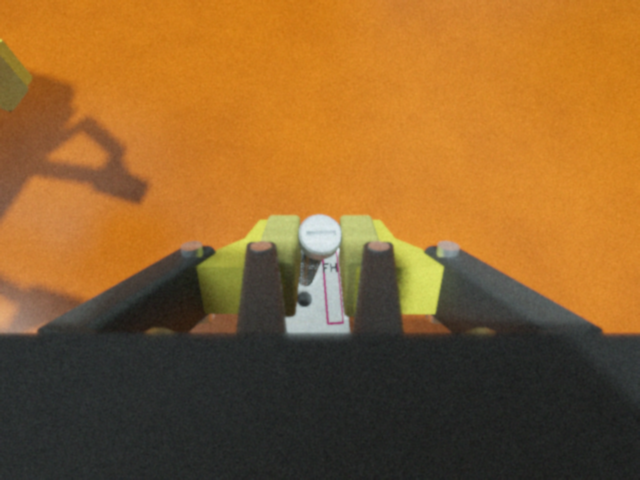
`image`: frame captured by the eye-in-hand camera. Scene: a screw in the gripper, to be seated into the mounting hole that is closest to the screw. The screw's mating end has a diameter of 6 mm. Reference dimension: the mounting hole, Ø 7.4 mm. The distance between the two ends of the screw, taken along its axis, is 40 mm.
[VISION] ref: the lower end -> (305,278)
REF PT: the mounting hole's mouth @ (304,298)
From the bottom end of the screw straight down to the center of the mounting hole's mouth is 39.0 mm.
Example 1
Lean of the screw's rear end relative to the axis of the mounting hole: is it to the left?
No

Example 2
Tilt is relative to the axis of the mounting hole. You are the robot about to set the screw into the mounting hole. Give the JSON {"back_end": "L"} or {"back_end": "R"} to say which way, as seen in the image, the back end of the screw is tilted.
{"back_end": "R"}

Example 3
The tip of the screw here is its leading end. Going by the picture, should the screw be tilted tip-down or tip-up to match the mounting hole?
tip-up

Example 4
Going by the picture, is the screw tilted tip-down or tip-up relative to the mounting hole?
tip-down

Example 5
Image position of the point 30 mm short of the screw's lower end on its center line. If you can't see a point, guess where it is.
(316,247)

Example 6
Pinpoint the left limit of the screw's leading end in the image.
(297,278)

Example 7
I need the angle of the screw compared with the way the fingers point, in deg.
50°

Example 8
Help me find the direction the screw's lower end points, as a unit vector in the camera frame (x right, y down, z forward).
[-0.14, 0.40, 0.91]

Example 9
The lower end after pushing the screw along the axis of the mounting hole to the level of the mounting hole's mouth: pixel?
(302,298)
